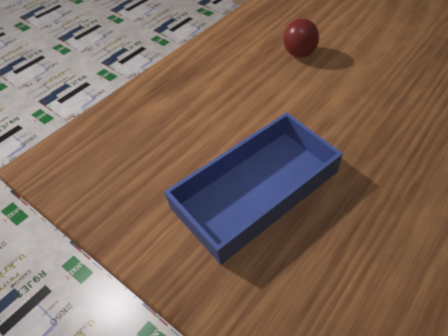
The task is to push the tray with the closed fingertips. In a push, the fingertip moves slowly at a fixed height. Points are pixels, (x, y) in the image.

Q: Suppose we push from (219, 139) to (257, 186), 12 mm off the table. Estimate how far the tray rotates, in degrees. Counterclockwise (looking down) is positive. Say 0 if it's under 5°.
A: 0
